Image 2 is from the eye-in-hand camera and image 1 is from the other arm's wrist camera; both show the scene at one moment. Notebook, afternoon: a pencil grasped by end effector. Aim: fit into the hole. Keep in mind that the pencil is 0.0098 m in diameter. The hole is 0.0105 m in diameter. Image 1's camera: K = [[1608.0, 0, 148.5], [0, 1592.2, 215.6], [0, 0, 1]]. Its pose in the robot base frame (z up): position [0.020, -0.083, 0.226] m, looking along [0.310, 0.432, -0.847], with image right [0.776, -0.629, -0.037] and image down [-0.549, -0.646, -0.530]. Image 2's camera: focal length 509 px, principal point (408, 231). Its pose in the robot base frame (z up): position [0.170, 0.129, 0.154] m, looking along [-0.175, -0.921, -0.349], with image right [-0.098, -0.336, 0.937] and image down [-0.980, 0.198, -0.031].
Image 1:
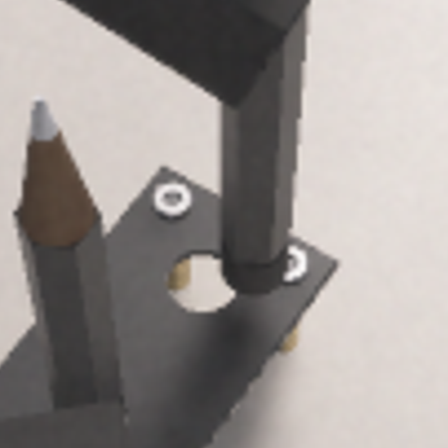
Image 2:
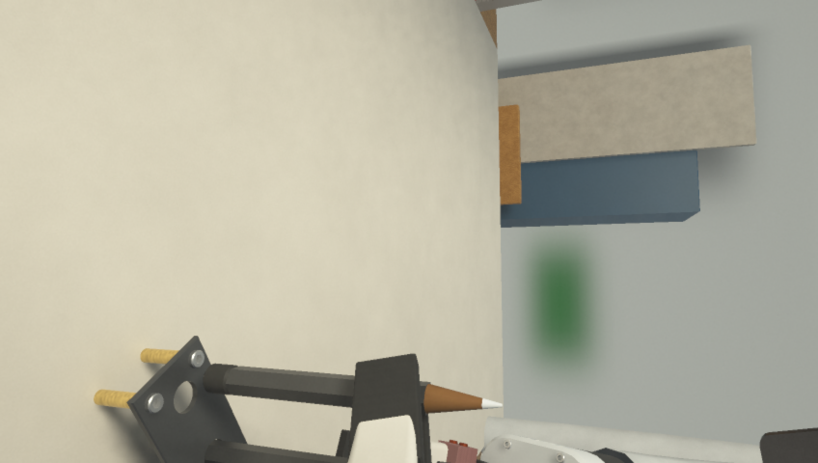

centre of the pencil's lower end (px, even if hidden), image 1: (253, 269)
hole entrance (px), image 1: (202, 280)
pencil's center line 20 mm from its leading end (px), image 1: (256, 197)
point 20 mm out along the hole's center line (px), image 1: (201, 207)
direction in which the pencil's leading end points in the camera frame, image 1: [0.04, 0.50, 0.87]
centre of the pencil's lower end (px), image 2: (210, 377)
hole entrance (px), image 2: (185, 397)
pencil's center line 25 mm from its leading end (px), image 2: (273, 383)
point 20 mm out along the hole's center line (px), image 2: (234, 402)
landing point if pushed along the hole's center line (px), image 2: (196, 376)
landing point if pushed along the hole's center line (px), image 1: (252, 290)
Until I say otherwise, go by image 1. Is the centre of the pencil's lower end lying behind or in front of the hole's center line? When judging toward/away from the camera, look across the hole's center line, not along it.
in front
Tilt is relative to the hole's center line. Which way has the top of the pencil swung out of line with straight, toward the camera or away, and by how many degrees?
Toward the camera, 2°
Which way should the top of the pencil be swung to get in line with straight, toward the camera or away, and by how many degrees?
Away from the camera, 2°
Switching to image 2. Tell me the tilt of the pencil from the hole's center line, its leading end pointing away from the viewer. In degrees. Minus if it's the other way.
-2
